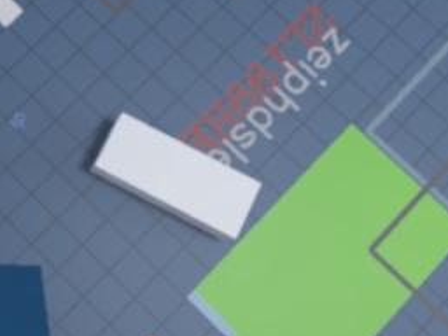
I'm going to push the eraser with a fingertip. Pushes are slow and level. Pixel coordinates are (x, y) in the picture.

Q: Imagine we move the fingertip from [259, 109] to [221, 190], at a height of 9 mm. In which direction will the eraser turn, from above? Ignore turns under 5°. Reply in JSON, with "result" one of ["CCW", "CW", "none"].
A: {"result": "CW"}
